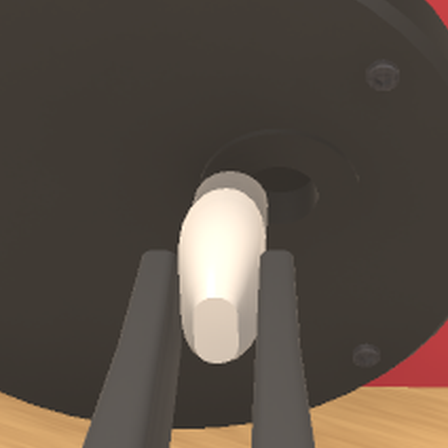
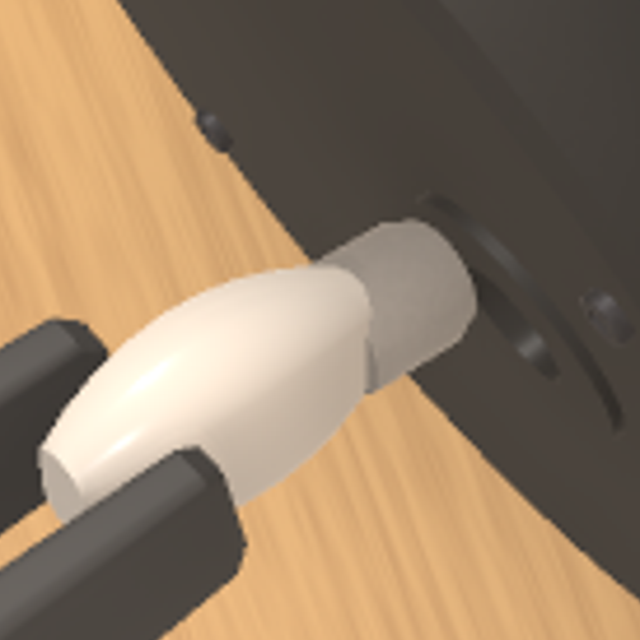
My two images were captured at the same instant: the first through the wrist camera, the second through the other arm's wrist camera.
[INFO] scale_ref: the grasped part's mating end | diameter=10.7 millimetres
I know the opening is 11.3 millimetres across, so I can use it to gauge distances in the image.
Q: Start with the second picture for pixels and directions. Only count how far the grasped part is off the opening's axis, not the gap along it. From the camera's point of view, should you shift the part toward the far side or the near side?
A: The near side

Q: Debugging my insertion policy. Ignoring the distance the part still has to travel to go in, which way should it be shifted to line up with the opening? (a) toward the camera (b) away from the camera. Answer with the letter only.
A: a

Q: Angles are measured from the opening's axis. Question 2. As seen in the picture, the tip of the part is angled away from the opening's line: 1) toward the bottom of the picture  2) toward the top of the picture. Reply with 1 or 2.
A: 1

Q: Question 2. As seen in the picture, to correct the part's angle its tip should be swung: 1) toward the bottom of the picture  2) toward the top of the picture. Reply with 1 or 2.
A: 2

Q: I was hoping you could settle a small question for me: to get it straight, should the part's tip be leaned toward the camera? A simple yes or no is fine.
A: Yes
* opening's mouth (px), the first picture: (279, 196)
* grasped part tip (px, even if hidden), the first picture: (231, 198)
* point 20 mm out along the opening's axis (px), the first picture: (277, 295)
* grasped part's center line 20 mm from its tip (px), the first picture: (223, 268)
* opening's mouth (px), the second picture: (512, 324)
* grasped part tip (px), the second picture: (440, 270)
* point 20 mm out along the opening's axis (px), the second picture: (307, 486)
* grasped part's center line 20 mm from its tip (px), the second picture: (227, 398)
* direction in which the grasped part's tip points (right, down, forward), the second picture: [0.71, -0.52, 0.48]
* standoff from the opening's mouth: 1.2 mm
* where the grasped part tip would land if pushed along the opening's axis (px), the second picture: (452, 261)
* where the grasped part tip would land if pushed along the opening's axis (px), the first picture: (232, 192)
